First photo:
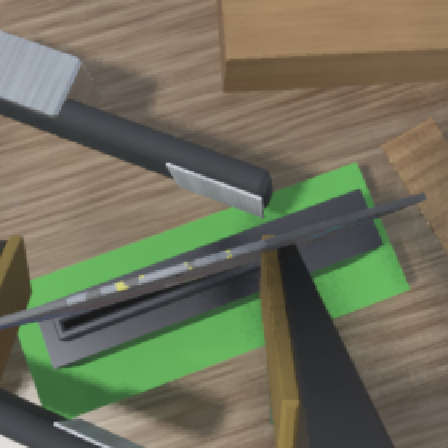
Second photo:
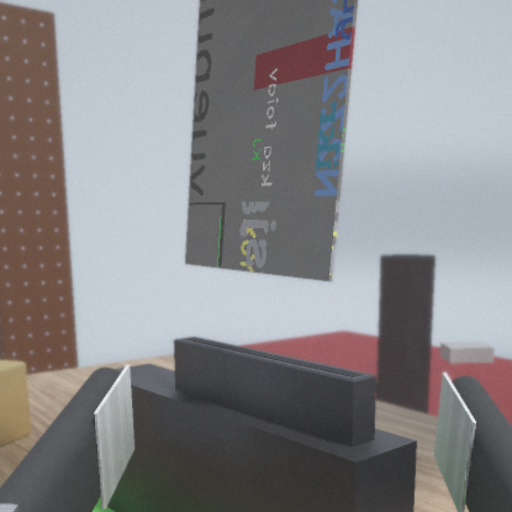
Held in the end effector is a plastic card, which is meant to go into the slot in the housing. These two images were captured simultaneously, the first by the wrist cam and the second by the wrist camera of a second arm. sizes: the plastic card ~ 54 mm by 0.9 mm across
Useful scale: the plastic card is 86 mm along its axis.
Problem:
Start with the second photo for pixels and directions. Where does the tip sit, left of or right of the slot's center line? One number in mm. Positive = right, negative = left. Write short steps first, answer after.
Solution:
Tip at (248, 271), slot at (261, 354)
Gap along the axis ≈ 17.5 mm
Pushed straight in, it lands at (249, 349)
Its miss has a component of 12.1 px left
Scale that way ≈ 4.49 px/mm
Offset = 12.1 / 4.49 = 2.7 mm
Answer: -2.7

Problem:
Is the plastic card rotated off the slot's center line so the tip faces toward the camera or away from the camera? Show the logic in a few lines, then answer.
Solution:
Tip at (248, 271)
50 mm back along its center line: (265, 31)
If it were straight, that would be at (245, 27)
The difference has a component of 3.0 px away from the camera
At about 1.34 px/mm, that's 3.0 / 1.34 = 2.2 mm
Its top leans asin(2.2 / 50) = 3° that way, so its tip points toward the camera
Answer: toward

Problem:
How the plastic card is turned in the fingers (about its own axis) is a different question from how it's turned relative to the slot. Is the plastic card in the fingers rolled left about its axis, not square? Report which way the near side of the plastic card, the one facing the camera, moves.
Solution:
no

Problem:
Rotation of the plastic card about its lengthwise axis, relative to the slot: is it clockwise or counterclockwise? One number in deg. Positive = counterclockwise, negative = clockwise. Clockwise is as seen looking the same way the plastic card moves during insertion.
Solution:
-4

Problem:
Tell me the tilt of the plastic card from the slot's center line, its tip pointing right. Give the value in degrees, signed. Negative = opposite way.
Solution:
-5

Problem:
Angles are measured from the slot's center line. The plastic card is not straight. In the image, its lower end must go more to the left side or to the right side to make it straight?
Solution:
right

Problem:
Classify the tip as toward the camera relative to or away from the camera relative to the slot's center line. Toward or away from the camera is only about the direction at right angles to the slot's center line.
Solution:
away

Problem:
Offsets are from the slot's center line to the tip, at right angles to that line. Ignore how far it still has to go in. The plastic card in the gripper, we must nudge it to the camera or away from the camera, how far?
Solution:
To the camera, 6.3 mm.
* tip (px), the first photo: (191, 278)
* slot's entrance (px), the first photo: (164, 287)
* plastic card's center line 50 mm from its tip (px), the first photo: (194, 272)
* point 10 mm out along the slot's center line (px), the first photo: (163, 283)
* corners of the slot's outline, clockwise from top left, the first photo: (63, 321), (261, 248), (264, 255), (65, 328)
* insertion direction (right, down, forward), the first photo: [-0.02, 0.17, 0.98]
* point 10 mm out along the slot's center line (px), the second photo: (261, 308)
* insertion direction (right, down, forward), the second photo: [0.00, 0.98, 0.21]
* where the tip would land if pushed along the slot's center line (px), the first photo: (191, 286)
